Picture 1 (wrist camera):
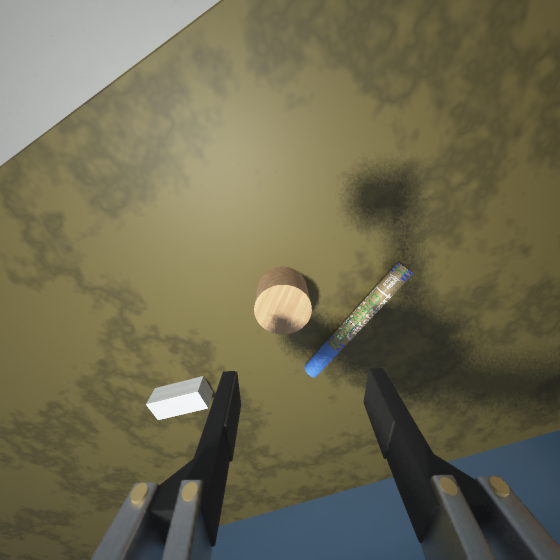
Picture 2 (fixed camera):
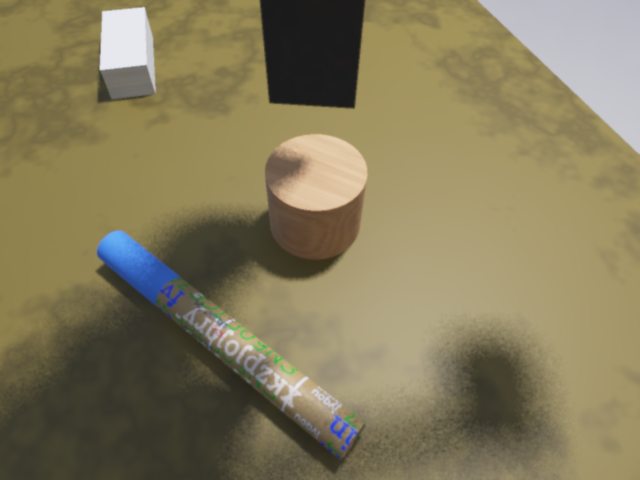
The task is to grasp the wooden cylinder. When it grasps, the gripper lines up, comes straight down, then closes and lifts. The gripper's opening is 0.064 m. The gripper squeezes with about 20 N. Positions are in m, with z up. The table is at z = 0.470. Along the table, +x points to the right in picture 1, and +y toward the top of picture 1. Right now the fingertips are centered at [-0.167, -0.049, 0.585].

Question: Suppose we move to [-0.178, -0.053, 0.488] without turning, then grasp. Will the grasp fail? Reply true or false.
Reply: false

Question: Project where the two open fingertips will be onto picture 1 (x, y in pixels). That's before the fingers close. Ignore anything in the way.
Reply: [243, 300] and [317, 299]

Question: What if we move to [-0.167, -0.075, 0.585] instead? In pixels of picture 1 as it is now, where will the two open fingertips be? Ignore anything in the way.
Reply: [243, 422] and [360, 419]

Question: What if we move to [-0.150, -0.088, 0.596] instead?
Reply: [274, 458] and [394, 456]

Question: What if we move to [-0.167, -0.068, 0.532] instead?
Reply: [251, 347] and [338, 346]

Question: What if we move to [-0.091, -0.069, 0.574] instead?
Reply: [375, 396] and [485, 394]
